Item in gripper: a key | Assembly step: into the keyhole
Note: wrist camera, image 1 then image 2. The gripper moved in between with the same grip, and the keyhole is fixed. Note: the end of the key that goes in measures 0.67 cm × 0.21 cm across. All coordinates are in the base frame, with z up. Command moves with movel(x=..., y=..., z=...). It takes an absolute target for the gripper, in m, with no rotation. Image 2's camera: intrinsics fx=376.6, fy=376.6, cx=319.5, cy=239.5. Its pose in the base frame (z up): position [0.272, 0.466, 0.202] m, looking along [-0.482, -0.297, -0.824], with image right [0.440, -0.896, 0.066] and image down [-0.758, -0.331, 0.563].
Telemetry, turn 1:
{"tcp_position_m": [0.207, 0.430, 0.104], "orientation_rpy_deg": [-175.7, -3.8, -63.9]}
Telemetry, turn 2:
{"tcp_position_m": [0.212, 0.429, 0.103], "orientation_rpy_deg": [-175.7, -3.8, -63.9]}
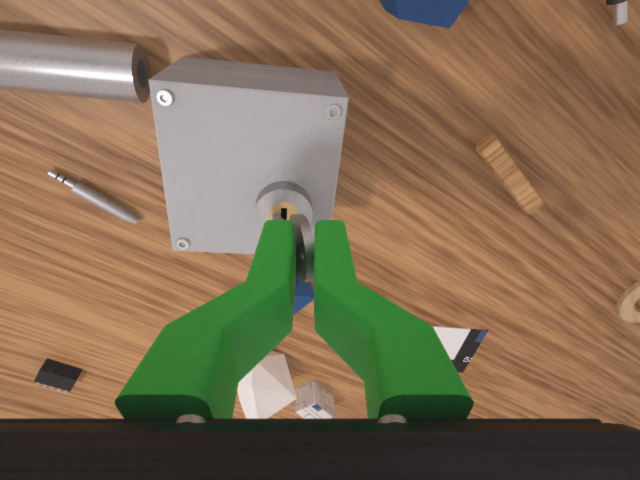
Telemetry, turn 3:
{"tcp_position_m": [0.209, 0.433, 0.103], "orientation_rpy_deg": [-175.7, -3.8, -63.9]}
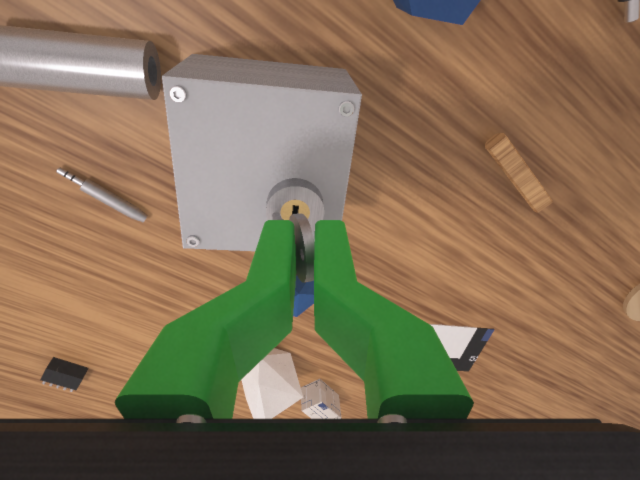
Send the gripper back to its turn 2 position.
movel(x=0.212, y=0.429, z=0.103)

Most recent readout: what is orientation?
[-175.7, -3.8, -63.9]
